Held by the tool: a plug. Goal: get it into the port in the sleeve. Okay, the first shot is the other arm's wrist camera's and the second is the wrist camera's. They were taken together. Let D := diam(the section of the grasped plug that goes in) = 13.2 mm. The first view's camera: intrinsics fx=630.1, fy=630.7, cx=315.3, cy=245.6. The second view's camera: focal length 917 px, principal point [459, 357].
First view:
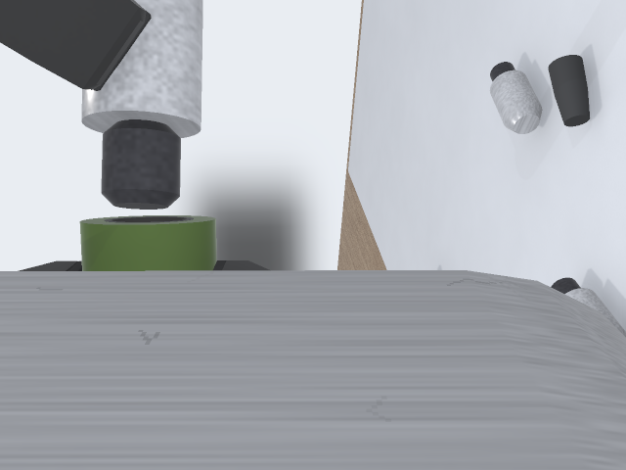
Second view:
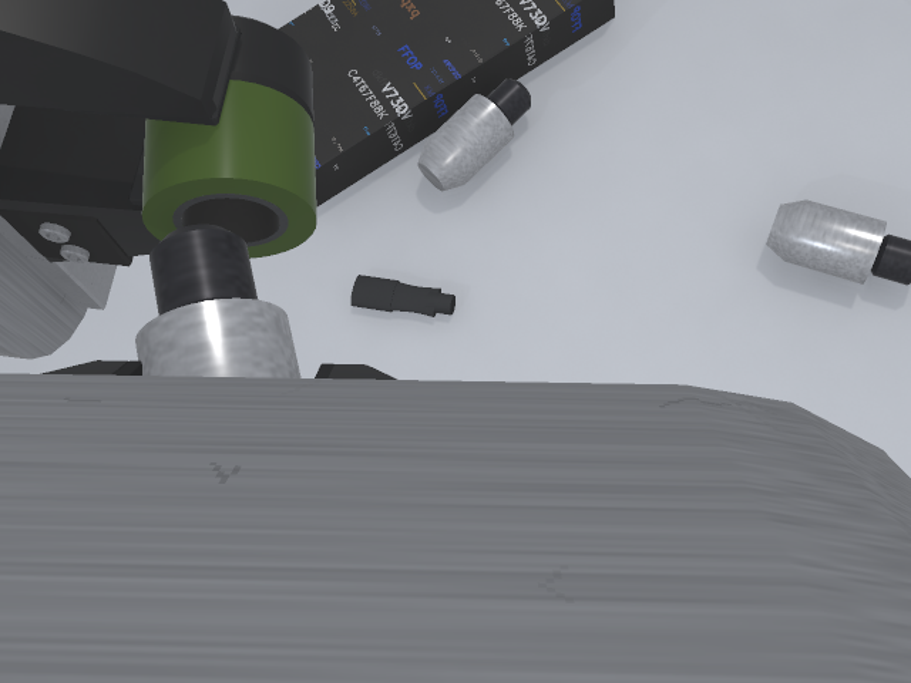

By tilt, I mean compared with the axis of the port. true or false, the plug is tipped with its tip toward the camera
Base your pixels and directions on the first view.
true

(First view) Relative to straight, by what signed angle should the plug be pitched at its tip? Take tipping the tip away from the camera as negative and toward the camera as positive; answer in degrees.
-10°

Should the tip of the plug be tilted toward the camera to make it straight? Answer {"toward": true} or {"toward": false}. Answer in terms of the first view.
{"toward": false}

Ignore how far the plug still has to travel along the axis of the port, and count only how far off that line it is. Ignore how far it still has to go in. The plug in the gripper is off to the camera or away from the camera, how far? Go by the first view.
To the camera, 4.6 mm.

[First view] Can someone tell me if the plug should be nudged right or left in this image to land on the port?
It should be nudged right.

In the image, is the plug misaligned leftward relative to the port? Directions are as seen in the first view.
Yes

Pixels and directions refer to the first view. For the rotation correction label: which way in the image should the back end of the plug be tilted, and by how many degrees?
Left, 3°
